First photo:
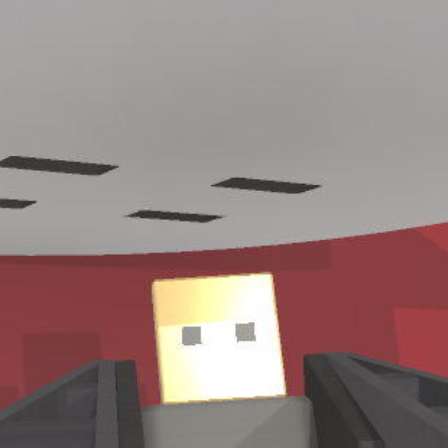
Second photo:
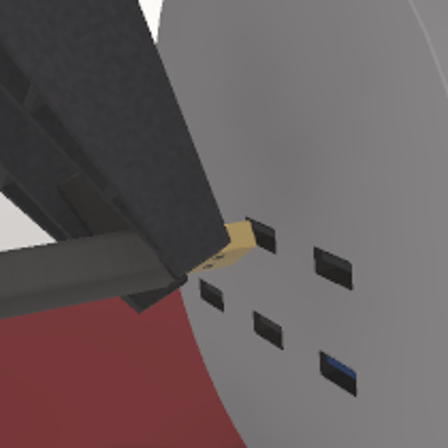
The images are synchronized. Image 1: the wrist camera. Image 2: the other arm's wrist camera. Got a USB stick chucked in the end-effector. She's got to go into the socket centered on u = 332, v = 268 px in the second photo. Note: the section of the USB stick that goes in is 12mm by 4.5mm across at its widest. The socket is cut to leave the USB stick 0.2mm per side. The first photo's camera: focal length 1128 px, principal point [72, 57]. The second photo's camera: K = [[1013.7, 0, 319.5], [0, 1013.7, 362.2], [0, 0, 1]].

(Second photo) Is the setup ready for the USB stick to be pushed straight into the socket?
Not yet. Twist the USB stick 30° clockwise, as seen from its rear end. Move the USB stick 7.2 mm toward the bottom of the picture and 9.4 mm toward the viewer. Then push it straight in.
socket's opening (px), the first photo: [266, 185]
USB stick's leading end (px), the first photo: [210, 278]
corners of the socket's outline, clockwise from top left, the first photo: [208, 186], [234, 177], [324, 185], [297, 194]
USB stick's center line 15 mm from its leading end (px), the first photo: [226, 434]
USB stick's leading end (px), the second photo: [240, 243]
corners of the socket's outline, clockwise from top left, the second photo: [313, 245], [351, 262], [352, 291], [314, 273]
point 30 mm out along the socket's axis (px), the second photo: [164, 305]
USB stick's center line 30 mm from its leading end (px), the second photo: [68, 274]
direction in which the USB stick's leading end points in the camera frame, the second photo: [0.85, -0.22, 0.47]
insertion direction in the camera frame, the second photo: [0.86, -0.23, 0.45]
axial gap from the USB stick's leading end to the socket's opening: 11.3 mm
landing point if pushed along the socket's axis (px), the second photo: [298, 231]
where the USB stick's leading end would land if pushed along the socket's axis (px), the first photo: [203, 170]
